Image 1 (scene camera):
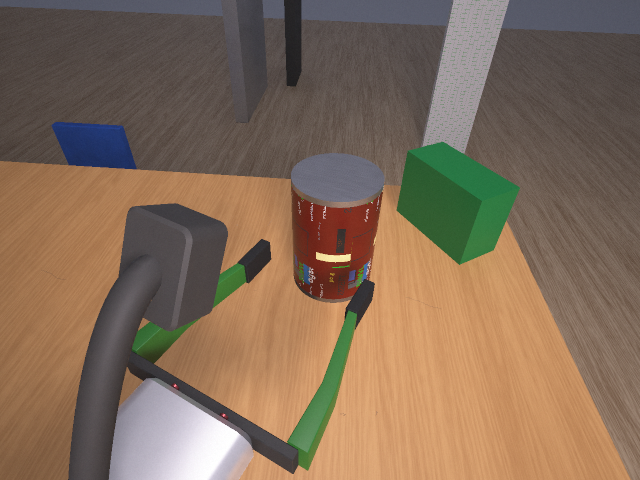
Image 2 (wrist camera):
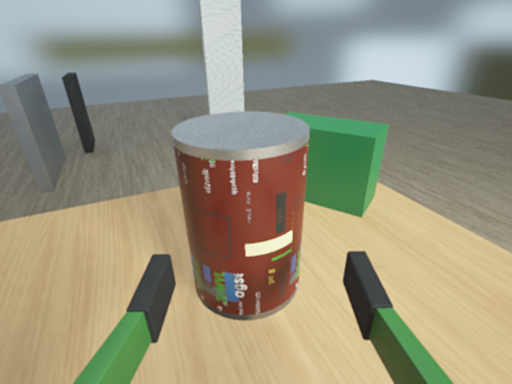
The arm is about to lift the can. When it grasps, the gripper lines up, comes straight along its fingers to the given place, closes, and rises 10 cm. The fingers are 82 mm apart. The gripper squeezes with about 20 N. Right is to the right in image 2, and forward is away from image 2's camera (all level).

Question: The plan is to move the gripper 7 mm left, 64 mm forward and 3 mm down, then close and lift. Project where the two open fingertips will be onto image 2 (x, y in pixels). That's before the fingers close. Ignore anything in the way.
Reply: (186, 207) and (307, 205)

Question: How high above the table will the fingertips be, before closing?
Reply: 52 mm

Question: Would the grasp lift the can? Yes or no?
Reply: Yes
